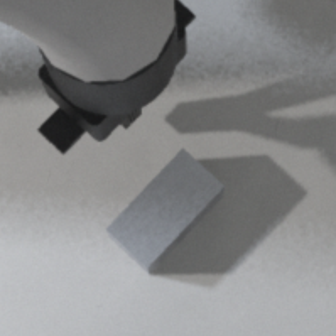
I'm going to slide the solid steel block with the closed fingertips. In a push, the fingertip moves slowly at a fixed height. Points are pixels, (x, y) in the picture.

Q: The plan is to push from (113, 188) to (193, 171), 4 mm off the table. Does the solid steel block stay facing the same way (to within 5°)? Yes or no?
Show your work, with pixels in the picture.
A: In the picture, it goes mostly right.
The center of mass is at (165, 212). Projected to the push's height, it's at (166, 216).
The push's line passes above the center of mass.
Pushing right, above the center of mass, turns it clockwise.
Answer: No
